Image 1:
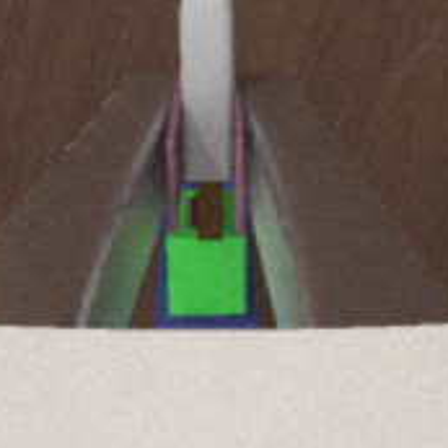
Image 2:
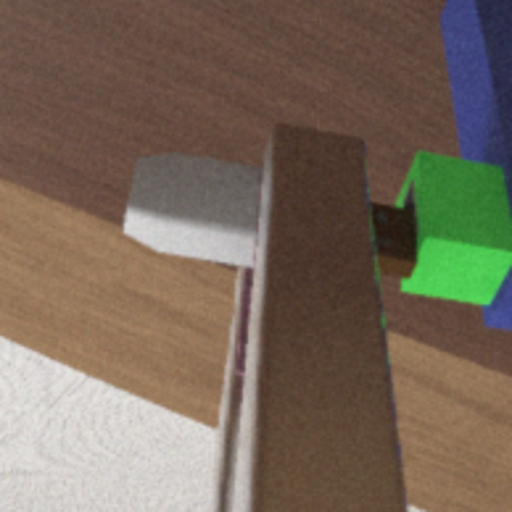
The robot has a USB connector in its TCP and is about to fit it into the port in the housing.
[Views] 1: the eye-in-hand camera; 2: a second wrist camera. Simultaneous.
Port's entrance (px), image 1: (205,212)
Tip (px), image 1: (210,227)
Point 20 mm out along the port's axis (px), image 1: (204,109)
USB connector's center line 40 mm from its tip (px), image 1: (207,6)
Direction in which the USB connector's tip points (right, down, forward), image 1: [0.01, 0.97, 0.25]
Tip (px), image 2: (412,244)
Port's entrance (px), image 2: (409,219)
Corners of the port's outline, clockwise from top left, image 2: (412,183), (416,235), (407,256), (403,204)
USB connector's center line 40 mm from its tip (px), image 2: (171,201)
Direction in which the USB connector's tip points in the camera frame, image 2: [0.97, 0.17, 0.19]
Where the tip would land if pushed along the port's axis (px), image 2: (413,244)
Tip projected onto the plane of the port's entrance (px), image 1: (210,227)
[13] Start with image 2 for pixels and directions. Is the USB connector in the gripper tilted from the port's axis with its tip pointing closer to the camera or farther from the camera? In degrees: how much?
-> 0°
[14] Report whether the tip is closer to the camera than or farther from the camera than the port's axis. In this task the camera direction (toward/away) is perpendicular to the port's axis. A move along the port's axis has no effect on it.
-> Closer
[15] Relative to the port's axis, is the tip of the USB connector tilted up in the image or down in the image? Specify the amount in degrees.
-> 0°
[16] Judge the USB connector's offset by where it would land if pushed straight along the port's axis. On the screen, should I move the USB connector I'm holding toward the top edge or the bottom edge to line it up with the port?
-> top
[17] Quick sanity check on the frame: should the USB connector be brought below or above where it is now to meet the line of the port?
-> Above
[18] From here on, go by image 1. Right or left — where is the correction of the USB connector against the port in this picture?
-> Left
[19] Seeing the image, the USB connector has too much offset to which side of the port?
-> The right
